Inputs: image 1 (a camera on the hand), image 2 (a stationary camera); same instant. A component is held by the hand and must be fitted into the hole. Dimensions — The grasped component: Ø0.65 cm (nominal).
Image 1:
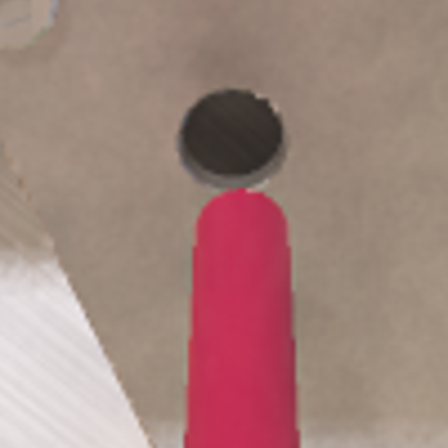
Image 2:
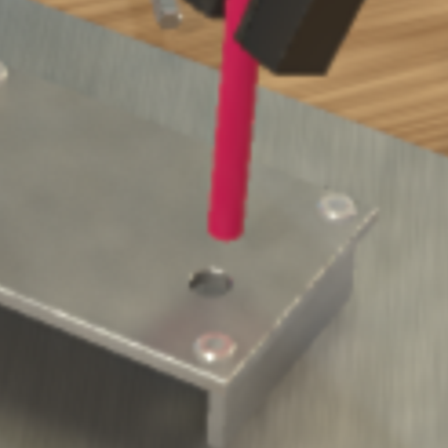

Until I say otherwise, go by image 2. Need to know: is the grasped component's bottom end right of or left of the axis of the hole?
right
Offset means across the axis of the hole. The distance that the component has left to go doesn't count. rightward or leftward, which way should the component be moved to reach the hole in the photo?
leftward
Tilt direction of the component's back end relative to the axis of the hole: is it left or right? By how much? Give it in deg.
1 deg right
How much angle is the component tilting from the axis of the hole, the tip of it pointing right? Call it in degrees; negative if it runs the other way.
-1
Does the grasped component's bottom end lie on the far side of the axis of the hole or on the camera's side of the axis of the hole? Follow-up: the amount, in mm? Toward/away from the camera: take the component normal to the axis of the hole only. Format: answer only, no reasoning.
2.5 mm to the far side
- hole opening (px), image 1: (232, 142)
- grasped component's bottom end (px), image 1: (241, 234)
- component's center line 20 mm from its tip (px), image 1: (241, 354)
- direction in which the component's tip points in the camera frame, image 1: [0.00, -0.51, 0.86]
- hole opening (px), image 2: (210, 282)
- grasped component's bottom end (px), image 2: (225, 229)
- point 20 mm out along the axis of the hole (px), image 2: (215, 195)
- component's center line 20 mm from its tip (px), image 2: (233, 139)
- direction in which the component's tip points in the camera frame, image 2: [-0.07, 0.77, 0.63]
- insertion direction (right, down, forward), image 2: [-0.05, 0.77, 0.64]
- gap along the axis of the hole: 10.3 mm
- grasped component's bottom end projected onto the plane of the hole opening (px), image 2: (222, 274)
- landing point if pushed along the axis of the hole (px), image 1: (241, 186)
